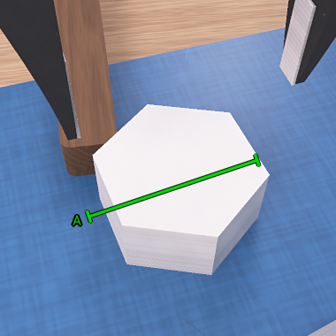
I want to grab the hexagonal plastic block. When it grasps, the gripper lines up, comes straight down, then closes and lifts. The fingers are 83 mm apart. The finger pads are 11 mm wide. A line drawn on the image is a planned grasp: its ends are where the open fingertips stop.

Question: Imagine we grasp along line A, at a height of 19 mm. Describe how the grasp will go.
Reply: It's held firmly, and lifts cleanly.
